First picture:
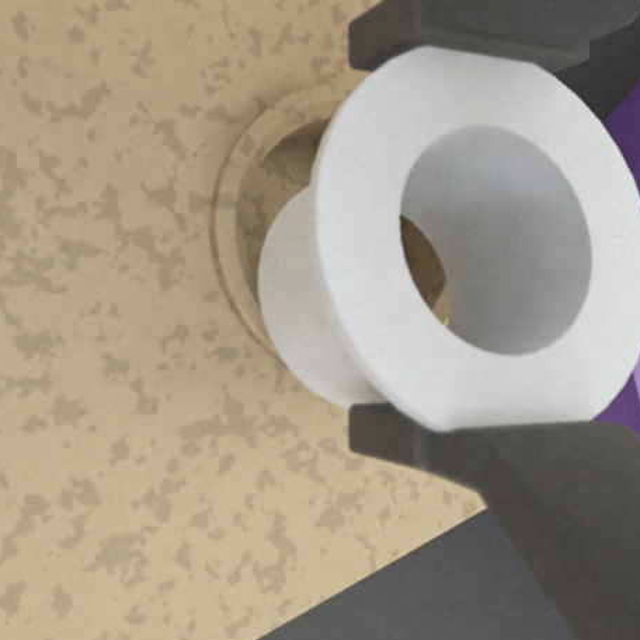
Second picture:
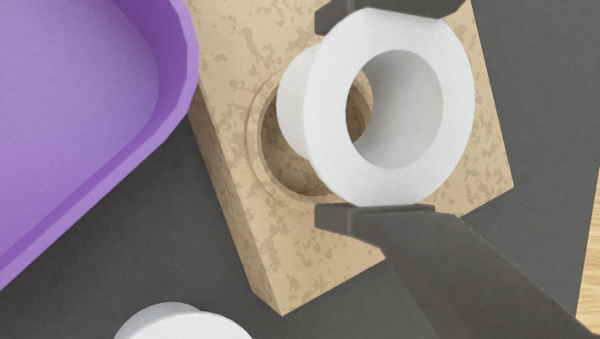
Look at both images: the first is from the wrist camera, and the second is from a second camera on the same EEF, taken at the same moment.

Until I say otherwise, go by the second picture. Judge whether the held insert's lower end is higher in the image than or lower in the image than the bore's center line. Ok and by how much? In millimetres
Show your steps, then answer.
Leading end at (332, 104), bore at (319, 137)
Gap along the axis ≈ 5.0 mm
Pushed straight in, it lands at (324, 106)
Its miss has a component of 30.3 px up in the image
Scale that way ≈ 3.52 px/mm
Offset = 30.3 / 3.52 = 8.6 mm
Final answer: Higher, 8.6 mm

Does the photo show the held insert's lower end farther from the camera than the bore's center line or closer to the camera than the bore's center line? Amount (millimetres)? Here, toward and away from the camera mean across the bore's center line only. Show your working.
The second picture: leading end at (332, 104), bore at (319, 137)
The first picture: leading end at (370, 292), bore at (360, 233)
Let g be the gap along the axis, d the offset away from the second picture's camera, and s the offset downward in the second picture
s ≈ -8.6 mm
In the second picture it looks 4.0 mm out along the axis: 0.47 g + 0.88 d + 0.06 s = 4.0
In the first picture it looks -0.7 mm out along the axis: 0.49 g - 0.86 d + 0.12 s = -0.7
Solving: g = 5.0 mm, d = 2.5 mm
Final answer: Farther, 2.5 mm

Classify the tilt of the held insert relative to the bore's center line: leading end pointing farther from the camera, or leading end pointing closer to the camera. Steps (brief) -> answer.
Leading end at (332, 104)
20 mm back along its center line: (373, 108)
If it were straight, that would be at (374, 97)
The difference has a component of 2.1 px closer to the camera
At about 3.51 px/mm, that's 2.1 / 3.51 = 0.6 mm
Its rear end leans asin(0.6 / 20) = 2° that way, so its leading end points farther from the camera
Final answer: Farther

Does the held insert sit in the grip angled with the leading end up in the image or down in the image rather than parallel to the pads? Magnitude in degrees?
Up, 9°
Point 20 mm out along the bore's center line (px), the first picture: (437, 212)
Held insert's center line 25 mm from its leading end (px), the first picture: (478, 247)
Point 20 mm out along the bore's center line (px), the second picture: (358, 135)
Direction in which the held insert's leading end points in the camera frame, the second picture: [-0.42, -0.17, 0.89]
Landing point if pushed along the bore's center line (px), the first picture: (353, 294)

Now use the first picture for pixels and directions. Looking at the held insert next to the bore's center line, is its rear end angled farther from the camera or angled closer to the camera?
Farther

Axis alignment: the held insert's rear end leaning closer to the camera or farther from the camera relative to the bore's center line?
Farther
